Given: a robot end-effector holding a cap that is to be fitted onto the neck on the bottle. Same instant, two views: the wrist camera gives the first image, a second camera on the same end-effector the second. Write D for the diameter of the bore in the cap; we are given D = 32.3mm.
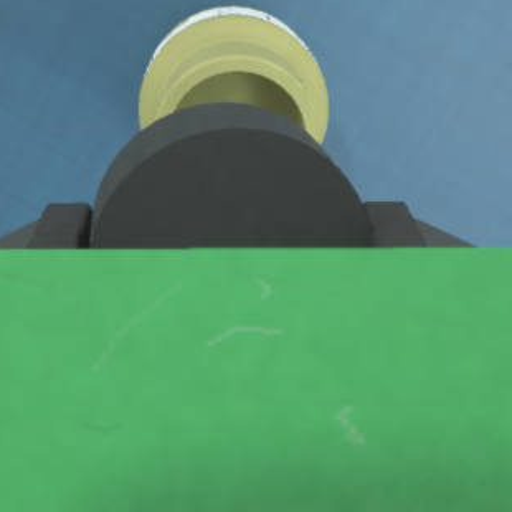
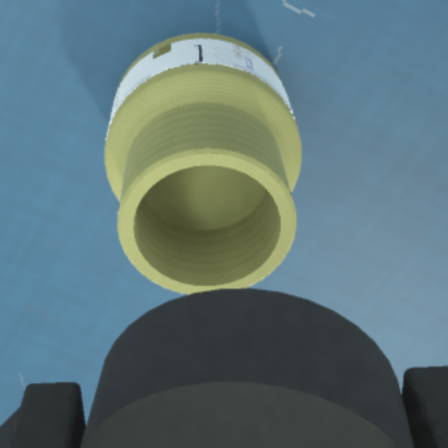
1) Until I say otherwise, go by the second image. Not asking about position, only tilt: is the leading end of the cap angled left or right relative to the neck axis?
right

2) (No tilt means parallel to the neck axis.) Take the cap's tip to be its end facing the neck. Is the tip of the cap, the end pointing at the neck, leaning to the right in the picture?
Yes

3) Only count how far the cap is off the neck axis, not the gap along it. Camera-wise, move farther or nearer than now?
Farther

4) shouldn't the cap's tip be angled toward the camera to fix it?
yes

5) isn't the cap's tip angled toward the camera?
no
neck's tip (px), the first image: (237, 139)
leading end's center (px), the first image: (220, 225)
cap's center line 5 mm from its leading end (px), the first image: (225, 239)
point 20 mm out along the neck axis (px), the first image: (240, 170)
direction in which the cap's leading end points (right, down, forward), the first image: [-0.12, -0.25, 0.96]
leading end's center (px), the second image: (246, 405)
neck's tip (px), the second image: (206, 228)
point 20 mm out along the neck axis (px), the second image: (211, 308)
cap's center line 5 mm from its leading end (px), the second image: (245, 440)
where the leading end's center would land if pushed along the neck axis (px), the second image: (226, 217)
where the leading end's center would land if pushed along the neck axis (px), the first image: (218, 151)

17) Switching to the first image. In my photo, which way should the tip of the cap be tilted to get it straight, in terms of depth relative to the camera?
Away from the camera

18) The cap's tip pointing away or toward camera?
toward

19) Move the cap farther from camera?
No
